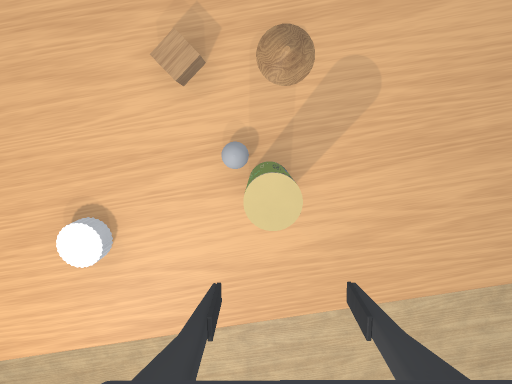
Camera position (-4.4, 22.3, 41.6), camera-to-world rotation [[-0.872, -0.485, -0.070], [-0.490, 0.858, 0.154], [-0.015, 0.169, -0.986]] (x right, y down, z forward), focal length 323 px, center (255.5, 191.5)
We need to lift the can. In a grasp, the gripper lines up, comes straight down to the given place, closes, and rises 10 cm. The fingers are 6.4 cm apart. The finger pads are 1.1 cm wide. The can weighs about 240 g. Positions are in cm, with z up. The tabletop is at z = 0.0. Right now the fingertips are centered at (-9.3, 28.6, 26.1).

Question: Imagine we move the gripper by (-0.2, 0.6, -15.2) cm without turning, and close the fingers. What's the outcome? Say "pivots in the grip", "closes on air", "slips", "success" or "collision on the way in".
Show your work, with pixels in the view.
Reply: Open fingertips: (238, 224) and (303, 223)
Their height above the table: 10.8 cm
Way in: clear.
The fingers overlap it by 2.6 cm from their tips.
They meet a corner or a slope.
That's too steep for friction to hold.
Answer: slips

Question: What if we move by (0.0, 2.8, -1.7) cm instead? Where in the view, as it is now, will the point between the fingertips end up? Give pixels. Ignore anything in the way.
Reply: (257, 316)

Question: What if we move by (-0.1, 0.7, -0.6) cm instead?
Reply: (277, 298)
